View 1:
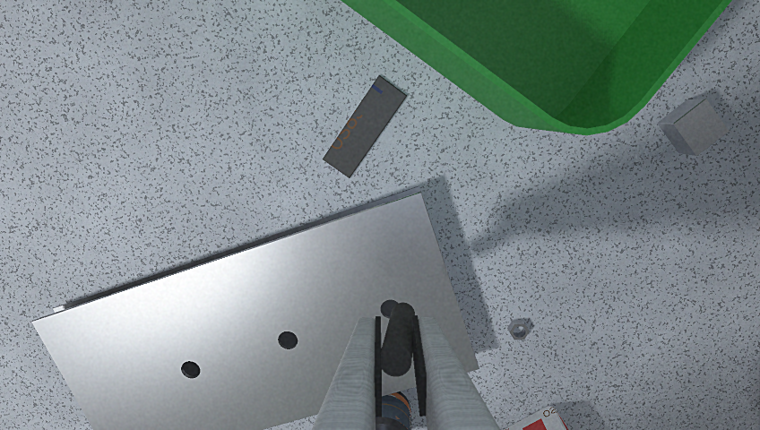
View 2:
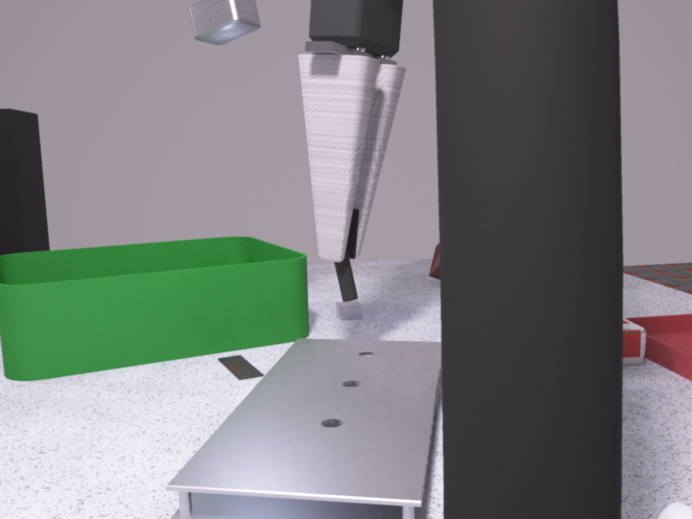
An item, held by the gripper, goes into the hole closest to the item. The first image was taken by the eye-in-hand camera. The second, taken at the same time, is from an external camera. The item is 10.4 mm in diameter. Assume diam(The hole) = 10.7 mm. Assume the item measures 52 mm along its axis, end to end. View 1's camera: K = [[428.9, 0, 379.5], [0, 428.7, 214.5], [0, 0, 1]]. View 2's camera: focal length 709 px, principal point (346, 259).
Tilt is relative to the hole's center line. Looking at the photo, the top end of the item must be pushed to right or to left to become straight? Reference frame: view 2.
right

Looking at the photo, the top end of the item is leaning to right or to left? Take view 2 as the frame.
left

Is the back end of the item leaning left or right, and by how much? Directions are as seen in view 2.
Left, 11°

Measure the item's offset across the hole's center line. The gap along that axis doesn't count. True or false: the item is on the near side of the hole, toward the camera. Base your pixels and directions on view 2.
False

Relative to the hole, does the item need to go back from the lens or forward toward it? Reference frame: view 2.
Forward toward the lens, 11.8 mm.

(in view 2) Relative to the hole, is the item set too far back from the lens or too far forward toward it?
Too far back from the lens, 11.8 mm.

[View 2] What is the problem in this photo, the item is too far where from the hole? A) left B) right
A

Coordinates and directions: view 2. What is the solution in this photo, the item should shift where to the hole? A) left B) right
B
